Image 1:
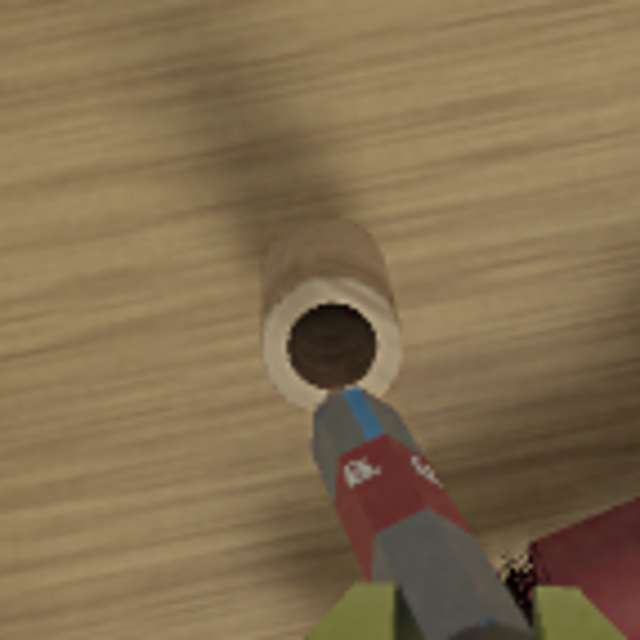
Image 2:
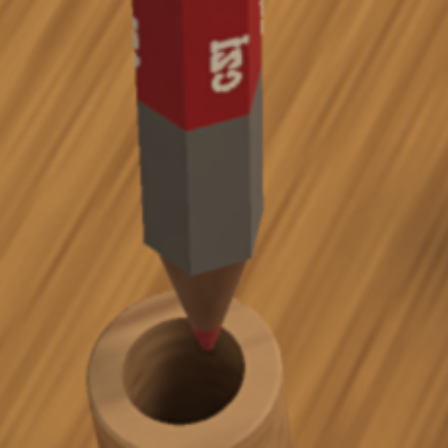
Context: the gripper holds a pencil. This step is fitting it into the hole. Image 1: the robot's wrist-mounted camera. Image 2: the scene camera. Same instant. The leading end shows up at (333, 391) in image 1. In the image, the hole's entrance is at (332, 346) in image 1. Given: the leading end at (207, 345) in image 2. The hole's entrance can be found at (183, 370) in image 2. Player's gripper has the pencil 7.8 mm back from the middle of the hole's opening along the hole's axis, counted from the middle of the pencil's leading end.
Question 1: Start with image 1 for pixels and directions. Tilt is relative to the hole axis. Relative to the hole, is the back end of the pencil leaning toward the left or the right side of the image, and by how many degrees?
Toward the right side, 6 degrees
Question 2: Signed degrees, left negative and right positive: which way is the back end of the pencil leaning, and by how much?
+6°
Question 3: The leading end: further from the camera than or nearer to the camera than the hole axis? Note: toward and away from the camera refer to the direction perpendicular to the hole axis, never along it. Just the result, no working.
Further
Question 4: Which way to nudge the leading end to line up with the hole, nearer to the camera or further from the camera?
Nearer
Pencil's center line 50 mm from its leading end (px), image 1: (404, 528)
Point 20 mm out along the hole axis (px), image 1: (336, 390)
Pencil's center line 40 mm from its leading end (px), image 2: (198, 46)
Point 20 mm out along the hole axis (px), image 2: (163, 251)
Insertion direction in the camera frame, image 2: [0.04, 0.67, 0.74]
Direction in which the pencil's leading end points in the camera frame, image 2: [-0.02, 0.74, 0.68]
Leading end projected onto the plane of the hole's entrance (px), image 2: (214, 390)
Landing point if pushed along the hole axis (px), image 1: (331, 374)
